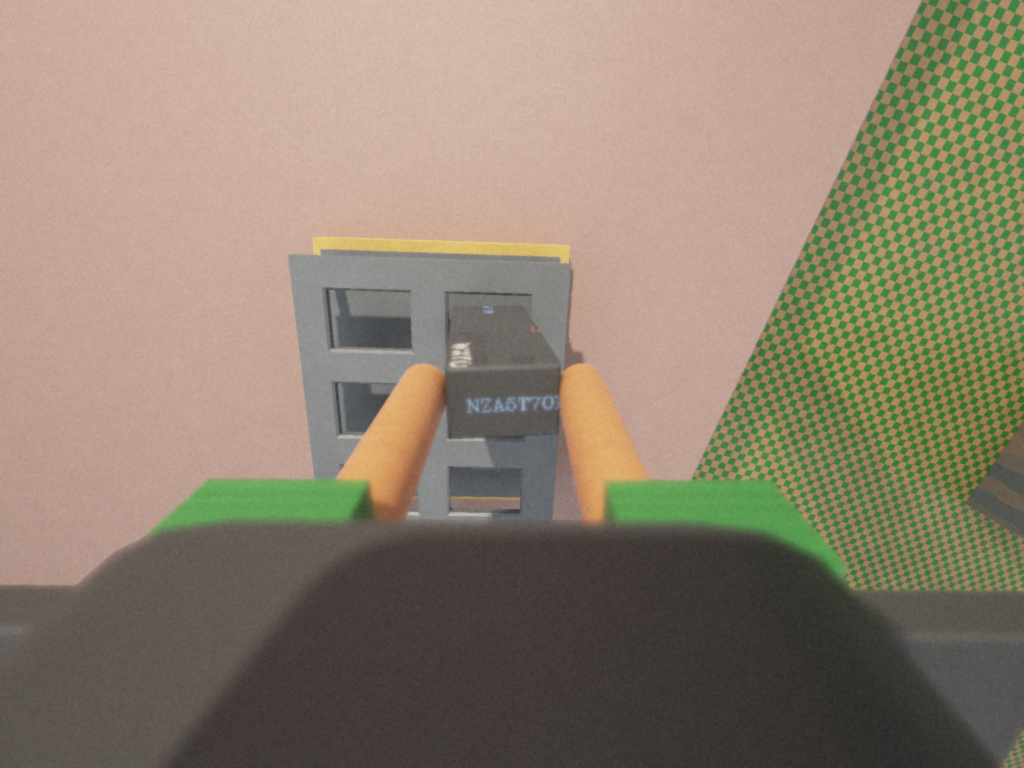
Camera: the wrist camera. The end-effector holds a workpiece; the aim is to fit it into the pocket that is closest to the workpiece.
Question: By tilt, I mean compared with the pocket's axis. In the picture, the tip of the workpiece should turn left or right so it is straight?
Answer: right
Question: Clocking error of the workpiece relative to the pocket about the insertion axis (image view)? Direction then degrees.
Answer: CCW 2 deg
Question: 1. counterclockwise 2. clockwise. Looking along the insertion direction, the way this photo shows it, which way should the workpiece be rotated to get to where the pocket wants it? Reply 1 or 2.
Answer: 2
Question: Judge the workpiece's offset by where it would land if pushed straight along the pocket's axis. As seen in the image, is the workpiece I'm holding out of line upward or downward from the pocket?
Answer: downward
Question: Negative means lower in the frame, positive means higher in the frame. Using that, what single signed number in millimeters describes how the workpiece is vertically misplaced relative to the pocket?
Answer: -1.1 mm
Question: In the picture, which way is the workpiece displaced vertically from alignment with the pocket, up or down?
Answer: Down
